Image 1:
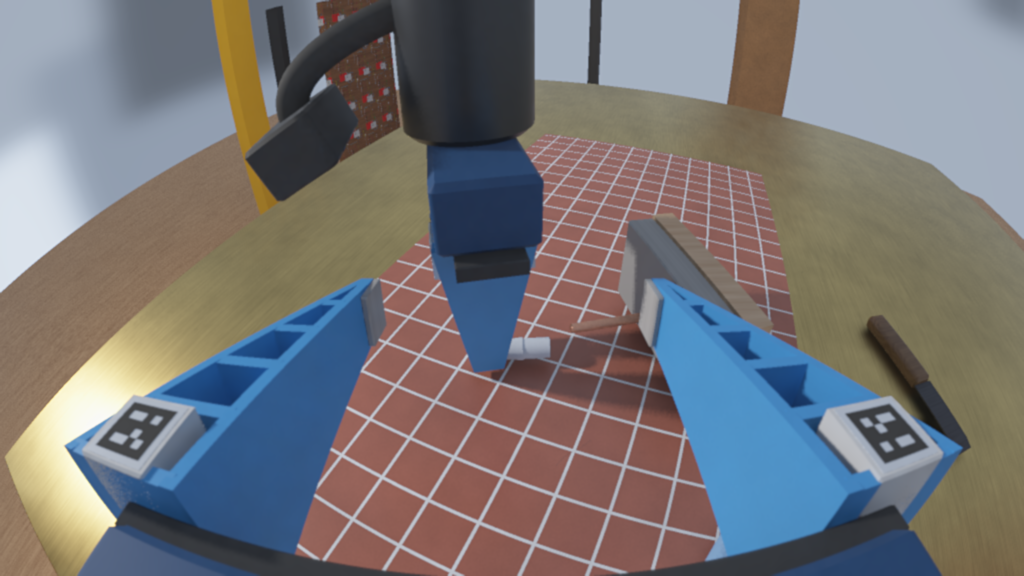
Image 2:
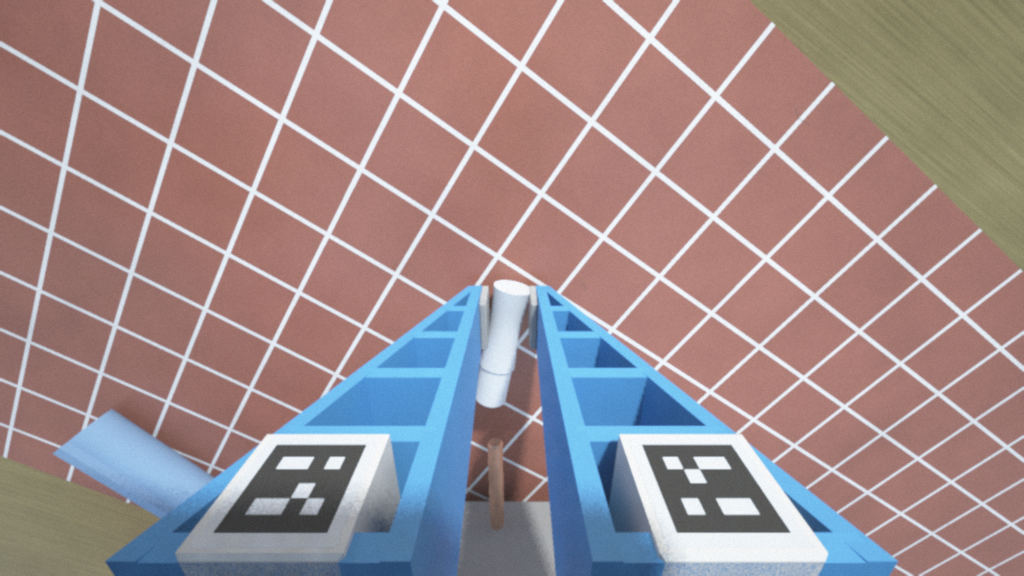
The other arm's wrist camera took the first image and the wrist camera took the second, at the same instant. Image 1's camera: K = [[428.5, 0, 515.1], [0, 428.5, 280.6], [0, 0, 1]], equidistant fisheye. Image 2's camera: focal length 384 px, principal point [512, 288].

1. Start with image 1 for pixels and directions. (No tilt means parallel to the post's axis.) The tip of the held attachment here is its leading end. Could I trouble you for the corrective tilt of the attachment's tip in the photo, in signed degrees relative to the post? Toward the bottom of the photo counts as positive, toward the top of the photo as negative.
-6°

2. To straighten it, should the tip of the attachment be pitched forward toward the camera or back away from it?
The tip should be pitched back away from the camera.

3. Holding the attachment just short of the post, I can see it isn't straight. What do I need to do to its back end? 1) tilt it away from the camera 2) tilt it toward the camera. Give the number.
2

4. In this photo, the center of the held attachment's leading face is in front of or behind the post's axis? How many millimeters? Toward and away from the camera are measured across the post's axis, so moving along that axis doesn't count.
5.7 mm behind

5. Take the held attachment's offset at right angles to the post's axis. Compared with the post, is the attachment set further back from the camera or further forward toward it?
Further back
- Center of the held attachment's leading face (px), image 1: [550, 347]
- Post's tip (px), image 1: [570, 328]
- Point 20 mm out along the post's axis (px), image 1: [535, 334]
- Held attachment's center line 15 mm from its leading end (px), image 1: [523, 348]
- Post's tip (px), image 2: [495, 442]
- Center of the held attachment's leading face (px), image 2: [490, 398]
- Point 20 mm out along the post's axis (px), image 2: [494, 397]
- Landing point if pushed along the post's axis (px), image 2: [490, 422]
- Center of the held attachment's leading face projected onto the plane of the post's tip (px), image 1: [570, 344]

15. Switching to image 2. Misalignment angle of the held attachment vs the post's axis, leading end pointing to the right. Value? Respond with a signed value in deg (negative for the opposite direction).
-11

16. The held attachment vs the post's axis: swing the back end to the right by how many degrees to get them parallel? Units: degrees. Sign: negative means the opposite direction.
-11

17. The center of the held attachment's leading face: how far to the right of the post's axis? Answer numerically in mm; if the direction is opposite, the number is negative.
-1.4

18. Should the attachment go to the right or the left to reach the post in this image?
The right
